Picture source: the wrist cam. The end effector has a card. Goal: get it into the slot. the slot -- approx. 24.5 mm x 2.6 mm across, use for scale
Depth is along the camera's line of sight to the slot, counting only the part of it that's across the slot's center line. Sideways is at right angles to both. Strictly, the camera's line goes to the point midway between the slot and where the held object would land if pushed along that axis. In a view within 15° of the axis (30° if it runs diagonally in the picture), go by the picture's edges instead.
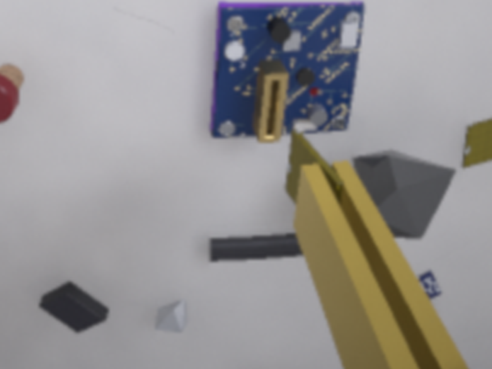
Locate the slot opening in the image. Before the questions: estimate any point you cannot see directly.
(273, 109)

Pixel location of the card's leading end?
(290, 159)

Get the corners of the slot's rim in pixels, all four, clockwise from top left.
(272, 81), (279, 81), (273, 136), (266, 136)

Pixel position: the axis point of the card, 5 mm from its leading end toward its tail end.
(297, 167)

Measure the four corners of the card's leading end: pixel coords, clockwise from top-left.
(291, 129), (297, 128), (290, 188), (284, 189)

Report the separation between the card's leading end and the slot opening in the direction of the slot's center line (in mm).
36.5 mm

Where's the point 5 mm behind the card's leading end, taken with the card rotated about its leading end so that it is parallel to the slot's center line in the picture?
(294, 168)

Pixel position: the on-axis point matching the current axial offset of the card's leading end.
(294, 162)

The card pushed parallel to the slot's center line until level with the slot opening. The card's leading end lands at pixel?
(269, 107)

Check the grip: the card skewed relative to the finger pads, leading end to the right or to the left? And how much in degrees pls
Unclear from this view: somewhere between 32 degrees left and 3 degrees left. A closer look or another angle would help.
